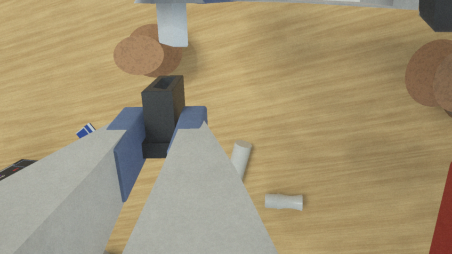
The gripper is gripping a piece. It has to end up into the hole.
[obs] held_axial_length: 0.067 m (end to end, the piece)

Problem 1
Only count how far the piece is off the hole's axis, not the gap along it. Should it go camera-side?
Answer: Yes.
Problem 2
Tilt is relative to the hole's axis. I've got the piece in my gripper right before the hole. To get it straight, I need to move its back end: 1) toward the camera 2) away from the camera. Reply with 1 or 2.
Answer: 2
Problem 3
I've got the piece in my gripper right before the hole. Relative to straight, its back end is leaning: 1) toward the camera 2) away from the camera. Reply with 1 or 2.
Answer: 1
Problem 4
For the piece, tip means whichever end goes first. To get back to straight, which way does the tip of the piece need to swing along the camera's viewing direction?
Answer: Toward the camera
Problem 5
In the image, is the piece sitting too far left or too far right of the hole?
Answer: Right
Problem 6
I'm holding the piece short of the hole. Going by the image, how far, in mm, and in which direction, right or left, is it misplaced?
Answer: 4.2 mm, right
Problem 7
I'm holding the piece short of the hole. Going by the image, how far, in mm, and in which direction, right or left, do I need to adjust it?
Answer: 4.2 mm, left
